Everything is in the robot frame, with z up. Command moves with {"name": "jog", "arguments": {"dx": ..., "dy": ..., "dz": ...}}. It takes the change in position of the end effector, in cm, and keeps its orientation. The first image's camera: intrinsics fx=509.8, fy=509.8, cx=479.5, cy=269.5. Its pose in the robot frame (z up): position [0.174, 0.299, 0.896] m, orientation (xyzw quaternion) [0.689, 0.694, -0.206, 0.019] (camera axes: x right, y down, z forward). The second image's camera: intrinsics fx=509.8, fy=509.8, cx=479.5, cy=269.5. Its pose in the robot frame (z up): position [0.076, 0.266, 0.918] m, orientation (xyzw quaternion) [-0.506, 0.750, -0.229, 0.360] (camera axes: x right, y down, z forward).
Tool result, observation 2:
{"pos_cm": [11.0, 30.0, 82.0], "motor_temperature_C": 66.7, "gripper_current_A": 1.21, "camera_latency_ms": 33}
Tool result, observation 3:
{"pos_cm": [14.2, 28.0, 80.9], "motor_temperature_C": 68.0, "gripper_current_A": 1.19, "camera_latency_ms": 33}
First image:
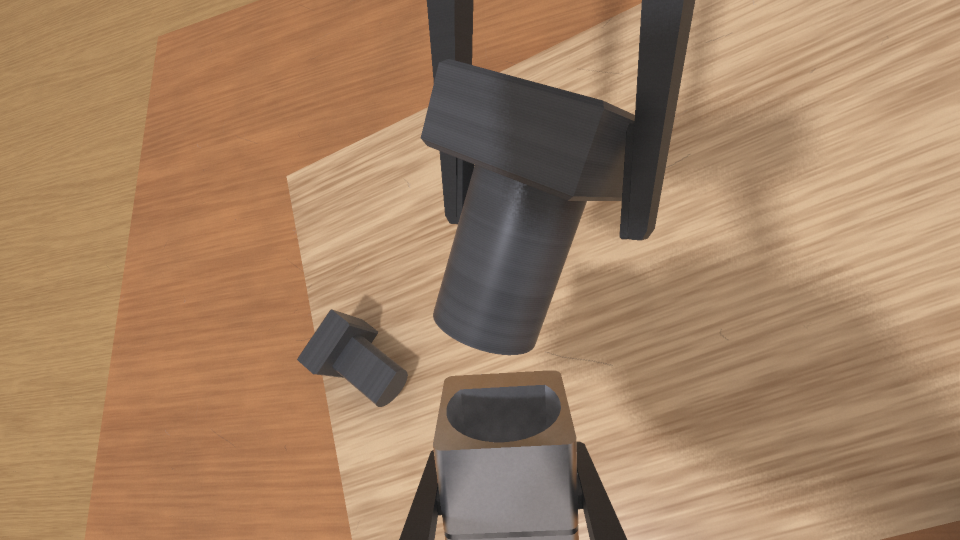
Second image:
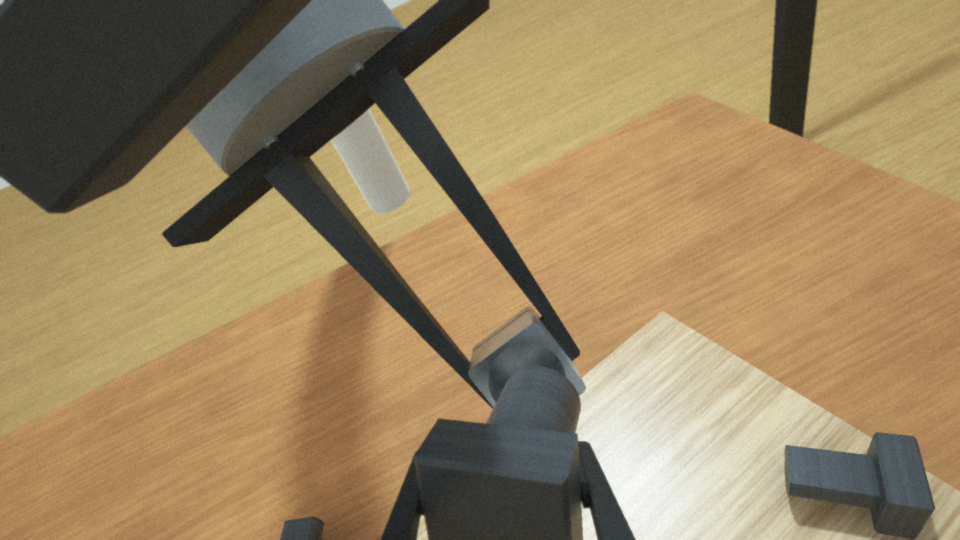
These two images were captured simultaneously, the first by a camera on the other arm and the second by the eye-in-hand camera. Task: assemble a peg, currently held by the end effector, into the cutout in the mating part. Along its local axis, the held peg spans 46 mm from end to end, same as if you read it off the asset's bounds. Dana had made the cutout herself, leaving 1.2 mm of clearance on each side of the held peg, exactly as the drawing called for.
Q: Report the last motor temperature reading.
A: 68.0 C

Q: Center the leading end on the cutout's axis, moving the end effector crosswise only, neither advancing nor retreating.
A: {"name": "jog", "arguments": {"dx": 0.1, "dy": 0.3, "dz": 0.1}}

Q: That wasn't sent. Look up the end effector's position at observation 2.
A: [11.0, 30.0, 82.0]
